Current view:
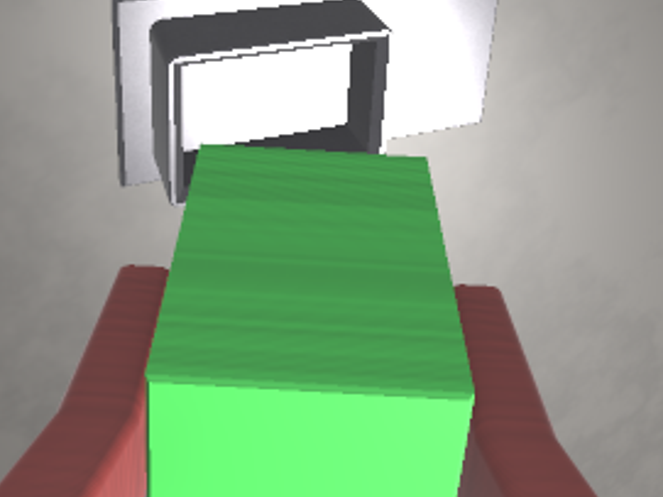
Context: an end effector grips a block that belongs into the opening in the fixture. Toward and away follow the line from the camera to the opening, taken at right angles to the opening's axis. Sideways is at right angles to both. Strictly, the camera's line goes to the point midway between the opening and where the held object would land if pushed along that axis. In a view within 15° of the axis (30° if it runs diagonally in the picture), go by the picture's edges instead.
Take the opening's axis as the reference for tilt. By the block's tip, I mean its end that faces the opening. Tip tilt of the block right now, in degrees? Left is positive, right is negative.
-19°

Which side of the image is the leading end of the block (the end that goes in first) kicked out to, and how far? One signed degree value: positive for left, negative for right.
-19°
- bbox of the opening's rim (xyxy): [184, 44, 381, 193]
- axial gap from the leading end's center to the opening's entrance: 22 mm
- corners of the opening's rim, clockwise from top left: (184, 71), (381, 44), (371, 158), (185, 193)

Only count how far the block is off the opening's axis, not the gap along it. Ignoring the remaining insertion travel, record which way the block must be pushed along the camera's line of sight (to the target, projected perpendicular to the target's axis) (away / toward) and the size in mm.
Toward, 3 mm

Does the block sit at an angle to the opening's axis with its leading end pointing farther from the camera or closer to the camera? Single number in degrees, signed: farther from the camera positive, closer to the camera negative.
+10

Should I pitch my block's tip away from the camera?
No.
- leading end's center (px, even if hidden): (309, 210)
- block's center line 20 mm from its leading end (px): (307, 293)
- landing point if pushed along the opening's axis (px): (270, 142)

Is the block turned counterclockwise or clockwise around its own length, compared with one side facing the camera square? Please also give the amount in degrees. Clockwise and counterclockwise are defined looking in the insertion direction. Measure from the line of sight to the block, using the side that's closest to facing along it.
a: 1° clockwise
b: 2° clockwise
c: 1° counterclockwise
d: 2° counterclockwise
b
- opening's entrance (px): (284, 118)
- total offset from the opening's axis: 6 mm
